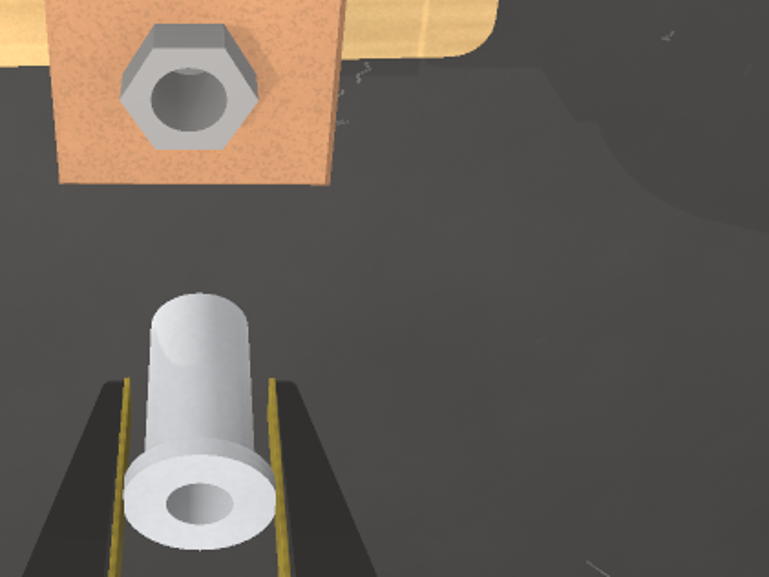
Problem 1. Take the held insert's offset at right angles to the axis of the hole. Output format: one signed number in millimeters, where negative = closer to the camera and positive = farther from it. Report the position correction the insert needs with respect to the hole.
3

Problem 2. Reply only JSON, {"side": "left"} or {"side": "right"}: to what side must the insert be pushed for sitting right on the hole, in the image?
{"side": "left"}

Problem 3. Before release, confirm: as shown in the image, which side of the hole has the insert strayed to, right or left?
Right
